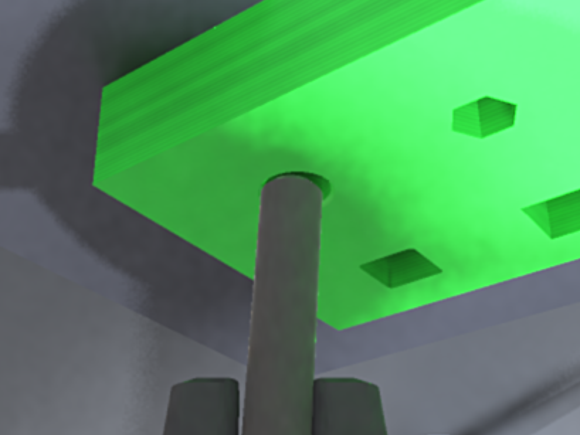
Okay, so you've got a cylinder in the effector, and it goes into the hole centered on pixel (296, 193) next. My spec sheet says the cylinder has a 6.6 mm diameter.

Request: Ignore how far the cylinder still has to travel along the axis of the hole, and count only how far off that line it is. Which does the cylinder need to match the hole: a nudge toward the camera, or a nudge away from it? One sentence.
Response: It needs a nudge away from the camera.

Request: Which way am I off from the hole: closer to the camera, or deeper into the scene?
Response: Closer to the camera.

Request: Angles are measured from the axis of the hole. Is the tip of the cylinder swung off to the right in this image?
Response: Yes.

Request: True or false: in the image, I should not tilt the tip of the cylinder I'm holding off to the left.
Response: False
